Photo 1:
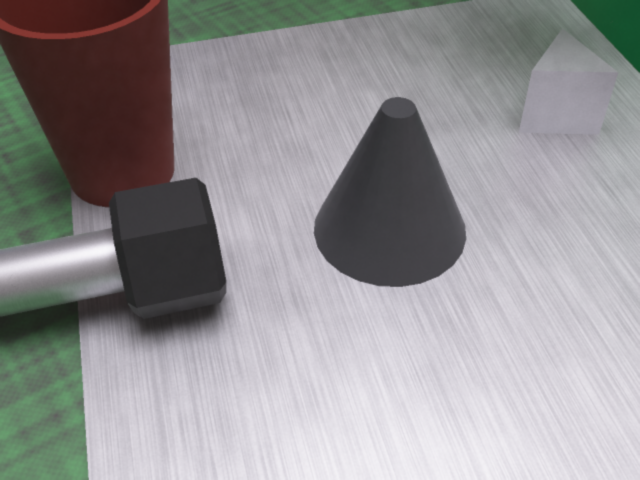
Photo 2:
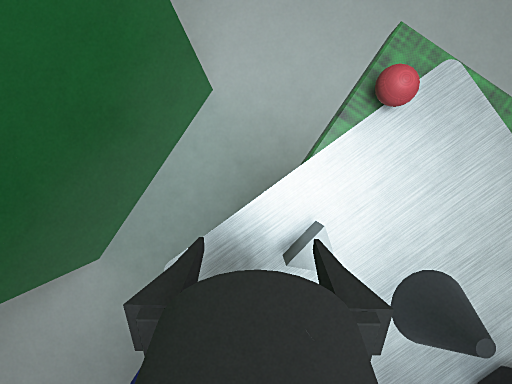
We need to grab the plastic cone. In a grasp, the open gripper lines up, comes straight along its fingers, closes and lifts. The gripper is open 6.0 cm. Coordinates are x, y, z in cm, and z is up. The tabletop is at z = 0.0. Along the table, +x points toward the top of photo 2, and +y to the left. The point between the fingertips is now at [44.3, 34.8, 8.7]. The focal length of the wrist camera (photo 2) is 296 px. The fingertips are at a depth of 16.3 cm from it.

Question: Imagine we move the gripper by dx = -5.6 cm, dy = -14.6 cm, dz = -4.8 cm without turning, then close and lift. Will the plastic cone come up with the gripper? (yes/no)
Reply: no
